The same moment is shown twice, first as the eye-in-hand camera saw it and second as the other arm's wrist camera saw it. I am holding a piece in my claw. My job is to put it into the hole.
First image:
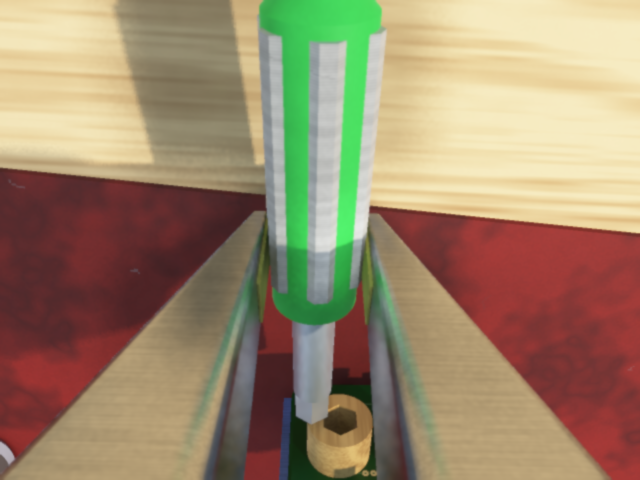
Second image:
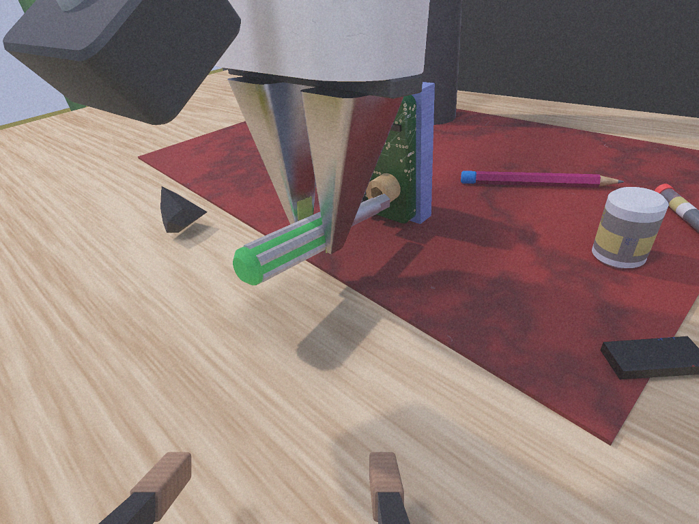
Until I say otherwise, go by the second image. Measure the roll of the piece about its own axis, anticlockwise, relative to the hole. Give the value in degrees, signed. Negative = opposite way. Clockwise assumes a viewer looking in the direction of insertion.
-1
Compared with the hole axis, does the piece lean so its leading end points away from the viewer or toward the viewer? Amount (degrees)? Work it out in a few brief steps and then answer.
If it were straight, the piece would be seen about 46° from end-on
It's seen about 42° from end-on
Its back end leans 46 - 42 = 4° toward the viewer, so its leading end points away from the viewer
=> 4° away
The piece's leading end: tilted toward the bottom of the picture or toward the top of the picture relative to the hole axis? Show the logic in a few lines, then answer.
Leading end at (384, 200)
50 mm back along its center line: (326, 228)
If it were straight, that would be at (327, 239)
The difference has a component of 9.3 px toward the top of the picture
At about 1.91 px/mm, that's 9.3 / 1.91 = 4.9 mm
Its back end leans asin(4.9 / 50) = 6° that way, so its leading end points toward the bottom of the picture
=> down
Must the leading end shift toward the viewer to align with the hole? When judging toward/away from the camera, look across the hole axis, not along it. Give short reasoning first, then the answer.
The second image: leading end at (384, 200), hole at (376, 194)
The first image: leading end at (311, 409), hole at (340, 419)
Let g be the gap along the axis, d the offset away from the second image's camera, and s the offset downward in the second image
s ≈ 6.0 mm
In the second image it looks -1.9 mm out along the axis: 0.73 g + 0.69 d - 0.01 s = -1.9
In the first image it looks -7.6 mm across the axis (right is positive): 0.71 d - 0.71 s = -7.6
Solving: g = 1.9 mm, d = -4.7 mm
=> no
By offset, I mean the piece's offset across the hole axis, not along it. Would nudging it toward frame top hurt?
No
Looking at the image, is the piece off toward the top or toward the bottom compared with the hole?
It's off toward the bottom of the image.
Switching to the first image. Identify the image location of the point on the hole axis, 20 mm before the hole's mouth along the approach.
(343, 364)
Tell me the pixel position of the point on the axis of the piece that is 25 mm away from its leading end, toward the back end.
(313, 348)
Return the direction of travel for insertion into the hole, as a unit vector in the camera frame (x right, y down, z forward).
[-0.02, 0.85, 0.52]
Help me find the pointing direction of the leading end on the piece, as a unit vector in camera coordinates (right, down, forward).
[-0.02, 0.78, 0.63]
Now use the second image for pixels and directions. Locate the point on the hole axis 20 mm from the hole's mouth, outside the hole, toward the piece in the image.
(355, 207)
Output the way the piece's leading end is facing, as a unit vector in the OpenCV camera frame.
[0.66, -0.39, 0.64]
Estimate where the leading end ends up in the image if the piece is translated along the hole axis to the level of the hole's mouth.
(386, 199)
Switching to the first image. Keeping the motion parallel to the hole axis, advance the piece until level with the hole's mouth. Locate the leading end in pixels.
(311, 414)
